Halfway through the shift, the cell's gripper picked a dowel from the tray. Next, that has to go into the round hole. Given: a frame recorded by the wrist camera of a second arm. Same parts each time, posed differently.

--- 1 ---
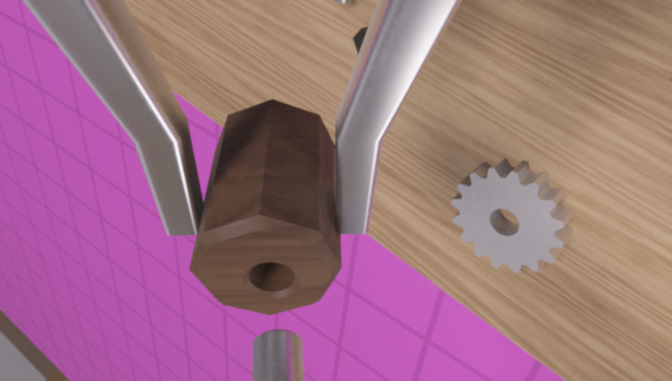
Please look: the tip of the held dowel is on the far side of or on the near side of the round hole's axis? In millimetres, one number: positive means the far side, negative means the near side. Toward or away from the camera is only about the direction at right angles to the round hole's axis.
-1
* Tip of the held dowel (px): (277, 340)
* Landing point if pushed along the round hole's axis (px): (281, 278)
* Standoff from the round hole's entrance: 16 mm

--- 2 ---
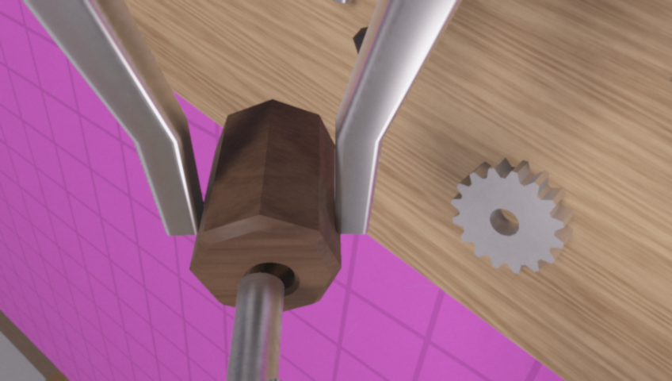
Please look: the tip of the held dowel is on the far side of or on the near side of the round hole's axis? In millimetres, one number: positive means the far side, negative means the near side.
0
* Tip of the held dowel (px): (261, 285)
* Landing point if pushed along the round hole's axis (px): (262, 279)
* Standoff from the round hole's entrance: 2 mm

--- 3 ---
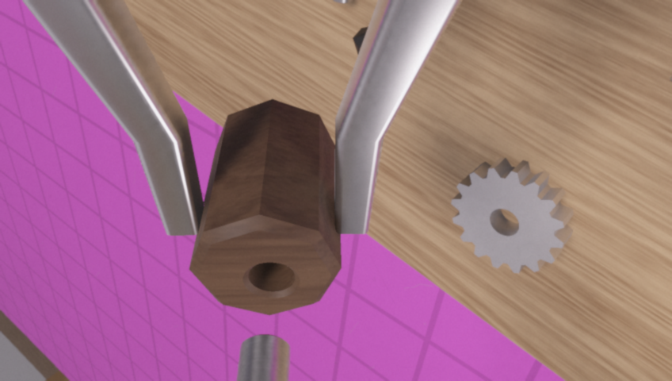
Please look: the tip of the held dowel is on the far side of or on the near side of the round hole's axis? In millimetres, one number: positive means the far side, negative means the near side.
0
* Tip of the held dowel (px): (265, 346)
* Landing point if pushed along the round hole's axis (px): (271, 281)
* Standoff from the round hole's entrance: 17 mm

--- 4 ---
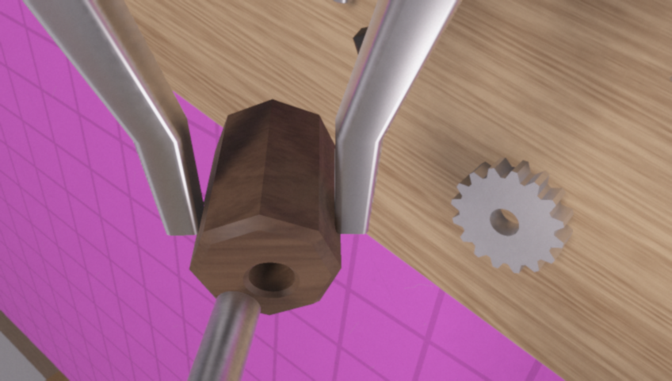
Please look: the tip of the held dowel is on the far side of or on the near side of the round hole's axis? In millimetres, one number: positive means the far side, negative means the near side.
3
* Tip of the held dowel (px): (238, 304)
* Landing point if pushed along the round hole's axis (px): (241, 286)
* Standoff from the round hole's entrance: 5 mm

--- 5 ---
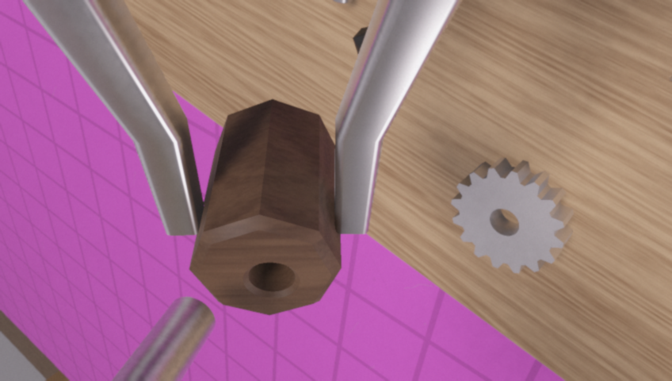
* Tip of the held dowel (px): (193, 314)
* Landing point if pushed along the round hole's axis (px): (201, 274)
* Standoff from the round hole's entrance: 11 mm

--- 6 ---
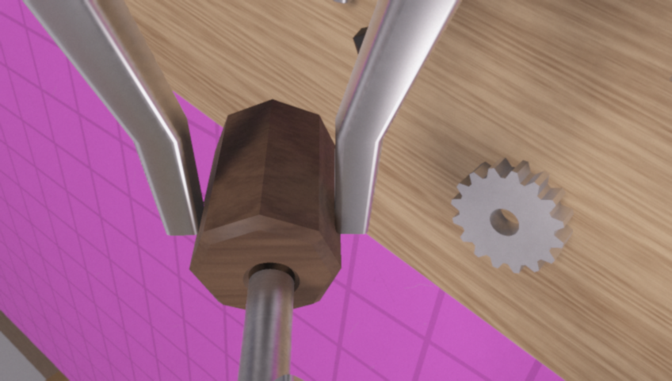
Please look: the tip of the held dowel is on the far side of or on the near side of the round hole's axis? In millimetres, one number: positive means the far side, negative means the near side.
0
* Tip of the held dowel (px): (271, 281)
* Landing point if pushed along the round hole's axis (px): (271, 281)
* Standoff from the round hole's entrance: 0 mm

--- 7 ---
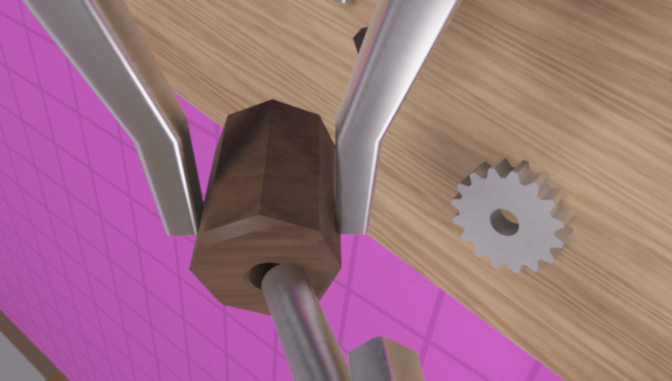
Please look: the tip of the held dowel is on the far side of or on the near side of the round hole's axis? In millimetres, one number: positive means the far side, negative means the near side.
-3
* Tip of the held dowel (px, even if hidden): (283, 280)
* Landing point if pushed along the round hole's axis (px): (283, 274)
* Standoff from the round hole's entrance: 2 mm

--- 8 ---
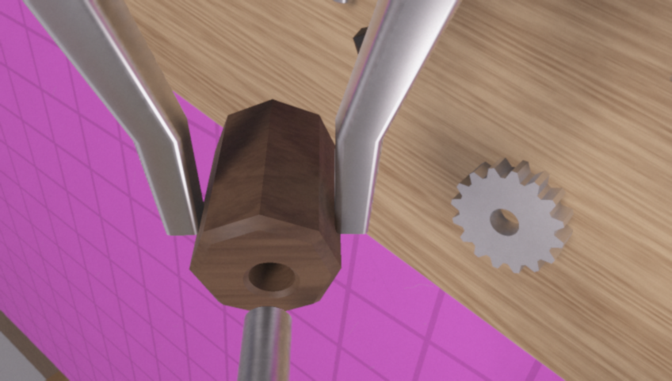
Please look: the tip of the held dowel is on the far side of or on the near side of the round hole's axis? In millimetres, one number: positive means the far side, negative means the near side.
0
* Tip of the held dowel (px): (268, 318)
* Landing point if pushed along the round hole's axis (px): (271, 280)
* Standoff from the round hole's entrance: 10 mm
